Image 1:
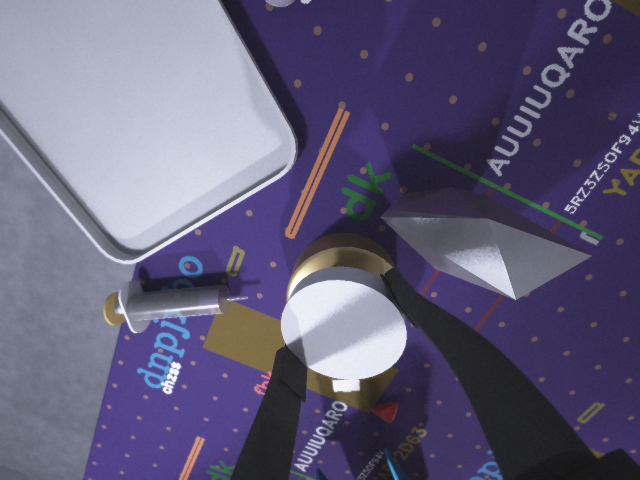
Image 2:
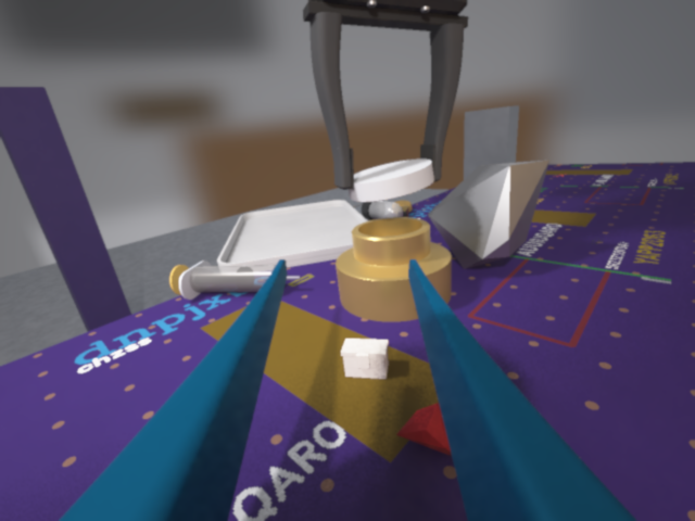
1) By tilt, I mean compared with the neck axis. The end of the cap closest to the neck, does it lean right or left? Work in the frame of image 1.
It leans right.

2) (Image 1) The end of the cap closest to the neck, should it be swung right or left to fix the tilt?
It should be swung left.

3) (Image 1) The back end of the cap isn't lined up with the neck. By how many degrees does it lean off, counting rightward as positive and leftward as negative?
-6.5°

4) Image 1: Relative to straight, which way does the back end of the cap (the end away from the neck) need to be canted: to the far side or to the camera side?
Camera side

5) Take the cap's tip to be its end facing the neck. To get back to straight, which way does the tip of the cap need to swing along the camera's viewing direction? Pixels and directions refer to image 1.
Away from the camera

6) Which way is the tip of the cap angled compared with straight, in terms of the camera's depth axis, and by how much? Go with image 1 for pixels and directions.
Toward the camera, 4.5°

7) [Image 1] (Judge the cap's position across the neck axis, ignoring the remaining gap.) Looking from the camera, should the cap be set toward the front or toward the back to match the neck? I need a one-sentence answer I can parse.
It should be set toward the back.
